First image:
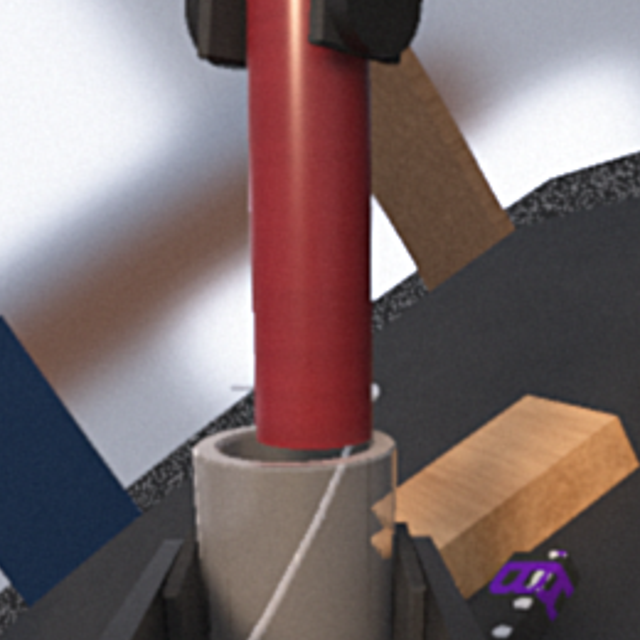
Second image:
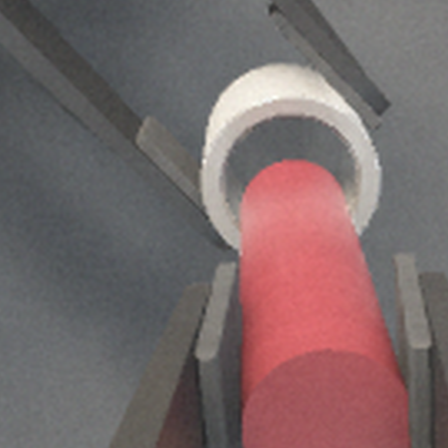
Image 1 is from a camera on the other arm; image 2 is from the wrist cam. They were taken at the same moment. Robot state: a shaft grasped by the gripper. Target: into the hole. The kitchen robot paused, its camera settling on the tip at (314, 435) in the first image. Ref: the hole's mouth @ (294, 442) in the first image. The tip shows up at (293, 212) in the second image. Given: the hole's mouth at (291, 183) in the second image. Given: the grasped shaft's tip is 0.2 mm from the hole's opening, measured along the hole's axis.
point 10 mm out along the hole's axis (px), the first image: (292, 372)
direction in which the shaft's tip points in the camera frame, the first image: [0.01, 0.94, 0.34]
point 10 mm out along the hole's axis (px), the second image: (293, 200)
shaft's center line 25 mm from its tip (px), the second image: (301, 262)
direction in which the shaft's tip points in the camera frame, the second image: [-0.10, -0.35, 0.93]
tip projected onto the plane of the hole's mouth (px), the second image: (293, 211)
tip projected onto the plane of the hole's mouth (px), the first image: (314, 436)
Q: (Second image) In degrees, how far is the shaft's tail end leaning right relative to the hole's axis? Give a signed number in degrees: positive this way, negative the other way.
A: 0
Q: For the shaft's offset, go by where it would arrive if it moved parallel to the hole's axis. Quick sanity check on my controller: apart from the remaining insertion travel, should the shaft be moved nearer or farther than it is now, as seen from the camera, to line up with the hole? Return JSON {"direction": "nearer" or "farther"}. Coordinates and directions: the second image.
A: {"direction": "nearer"}
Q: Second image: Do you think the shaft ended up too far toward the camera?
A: No
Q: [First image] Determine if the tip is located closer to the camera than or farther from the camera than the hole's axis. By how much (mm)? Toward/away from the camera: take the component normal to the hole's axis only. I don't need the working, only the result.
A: 3.6 mm farther
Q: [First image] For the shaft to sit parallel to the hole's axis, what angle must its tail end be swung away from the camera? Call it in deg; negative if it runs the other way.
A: 0
